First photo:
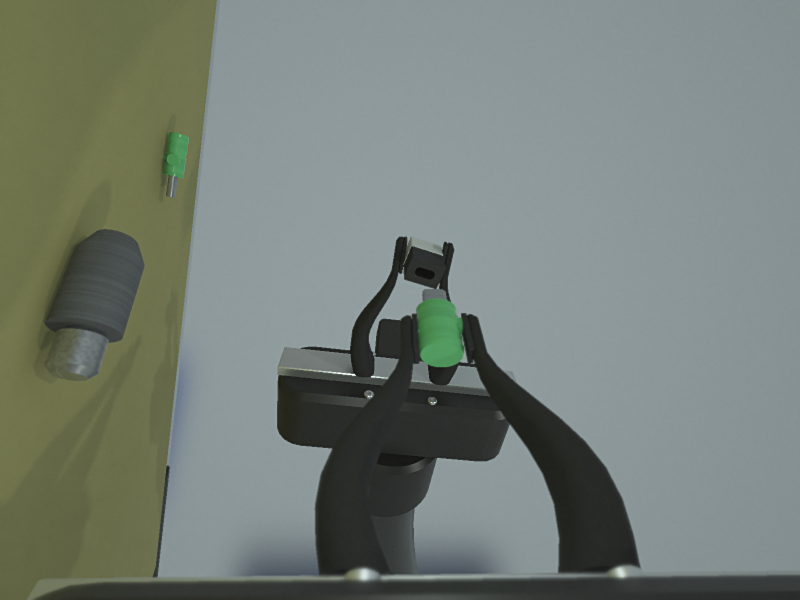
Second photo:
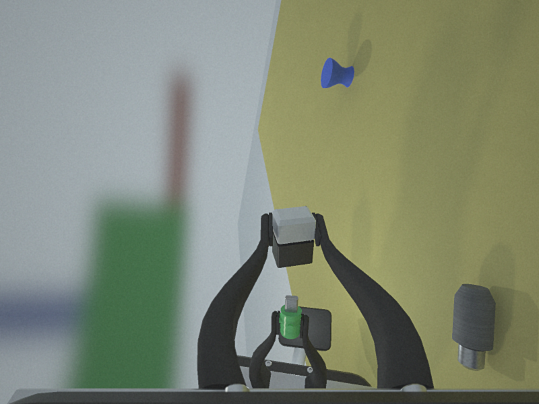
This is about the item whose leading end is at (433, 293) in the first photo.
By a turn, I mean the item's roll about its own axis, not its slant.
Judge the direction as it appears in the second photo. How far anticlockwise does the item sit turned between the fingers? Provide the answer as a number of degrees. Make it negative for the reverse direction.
+4

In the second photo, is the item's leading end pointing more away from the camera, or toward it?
toward
